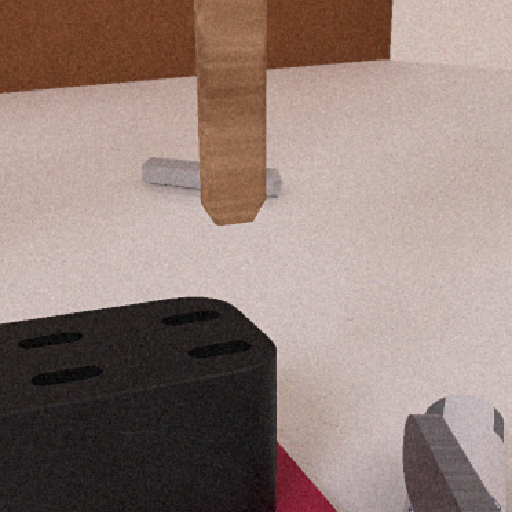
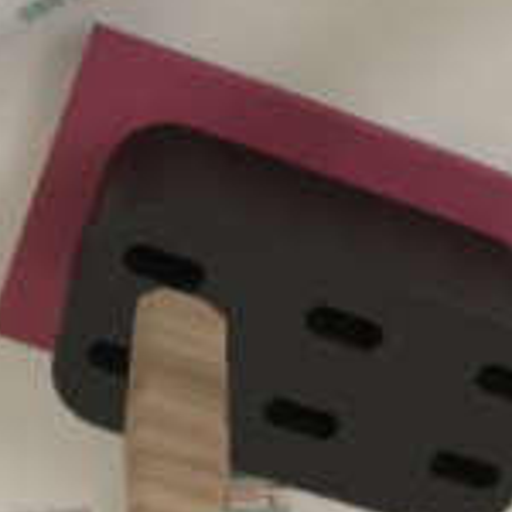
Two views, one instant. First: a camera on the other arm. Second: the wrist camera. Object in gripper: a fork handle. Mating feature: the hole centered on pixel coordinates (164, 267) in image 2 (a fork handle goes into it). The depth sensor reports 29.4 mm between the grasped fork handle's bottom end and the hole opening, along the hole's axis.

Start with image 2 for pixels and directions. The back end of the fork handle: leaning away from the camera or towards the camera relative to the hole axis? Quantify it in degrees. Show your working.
If it were straight, the fork handle would be seen about 27° from end-on
It's seen about 27° from end-on
Its back end leans 27 - 27 = 0°
=> 0 degrees
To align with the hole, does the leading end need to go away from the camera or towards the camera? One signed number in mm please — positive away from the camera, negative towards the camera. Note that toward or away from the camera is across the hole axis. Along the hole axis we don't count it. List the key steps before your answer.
Image 2: leading end at (181, 302), hole at (164, 267)
Image 1: leading end at (234, 222), hole at (220, 349)
Let g be the gap along the axis, d the offset away from image 2's camera, and s the offset to the right in image 2
s ≈ 2.8 mm
In image 2 it looks 4.7 mm out along the axis: 0.43 g + 0.9 d - 0.01 s = 4.7
In image 1 it looks 23.2 mm out along the axis: 0.91 g + 0.33 d - 0.25 s = 23.2
Solving: g = 29.5 mm, d = -8.8 mm
=> 8.8
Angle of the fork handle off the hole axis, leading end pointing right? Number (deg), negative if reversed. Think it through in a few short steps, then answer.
Leading end at (181, 302)
30 mm back along its center line: (177, 417)
If it were straight, that would be at (177, 417)
The difference has a component of 0.0 px right
At about 8.41 px/mm, that's 0.0 / 8.41 = 0.0 mm
Its back end leans asin(0.0 / 30) = 0° that way
=> 0
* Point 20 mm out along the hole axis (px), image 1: (217, 256)
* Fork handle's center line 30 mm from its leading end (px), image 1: (231, 50)
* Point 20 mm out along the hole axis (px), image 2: (160, 326)
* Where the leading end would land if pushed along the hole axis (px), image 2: (184, 217)
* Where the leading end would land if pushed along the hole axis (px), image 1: (236, 367)
